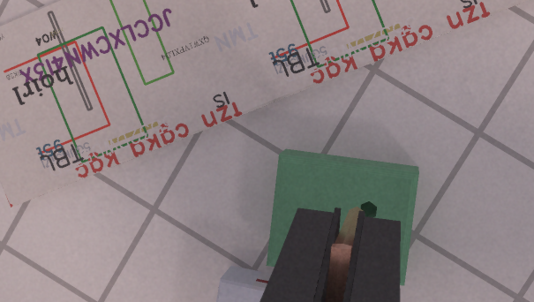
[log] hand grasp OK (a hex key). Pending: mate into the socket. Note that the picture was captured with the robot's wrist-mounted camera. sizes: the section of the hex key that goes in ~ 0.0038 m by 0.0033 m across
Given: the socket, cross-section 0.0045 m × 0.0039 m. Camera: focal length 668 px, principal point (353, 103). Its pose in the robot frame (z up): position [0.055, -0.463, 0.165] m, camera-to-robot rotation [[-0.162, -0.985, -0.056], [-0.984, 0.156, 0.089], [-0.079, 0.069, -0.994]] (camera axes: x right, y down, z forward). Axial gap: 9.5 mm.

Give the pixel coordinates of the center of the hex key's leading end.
(356, 214)

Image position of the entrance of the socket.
(368, 210)

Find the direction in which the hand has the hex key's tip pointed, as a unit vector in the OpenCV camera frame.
[0.08, -0.04, 1.00]

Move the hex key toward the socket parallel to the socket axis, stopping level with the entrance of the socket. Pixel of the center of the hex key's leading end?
(359, 205)

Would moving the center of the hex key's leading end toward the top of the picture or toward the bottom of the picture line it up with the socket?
Down

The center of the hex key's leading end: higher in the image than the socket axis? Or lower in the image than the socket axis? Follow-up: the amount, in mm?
1.2 mm higher

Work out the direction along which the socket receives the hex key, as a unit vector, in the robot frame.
[0.00, 0.00, -1.00]

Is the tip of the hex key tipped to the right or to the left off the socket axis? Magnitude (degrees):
0 degrees

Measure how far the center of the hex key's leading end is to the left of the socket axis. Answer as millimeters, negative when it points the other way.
2.1

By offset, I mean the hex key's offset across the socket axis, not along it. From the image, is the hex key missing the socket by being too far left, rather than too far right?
Yes

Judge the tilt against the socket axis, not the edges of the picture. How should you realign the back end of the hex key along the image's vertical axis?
Tilt it down

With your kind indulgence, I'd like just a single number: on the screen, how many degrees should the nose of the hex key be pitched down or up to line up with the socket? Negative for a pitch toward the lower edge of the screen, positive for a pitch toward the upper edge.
+2°

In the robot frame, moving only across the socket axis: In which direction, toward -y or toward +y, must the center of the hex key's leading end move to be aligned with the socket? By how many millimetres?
1.9 mm -y

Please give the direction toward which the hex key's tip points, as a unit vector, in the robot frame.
[-0.03, 0.01, -1.00]
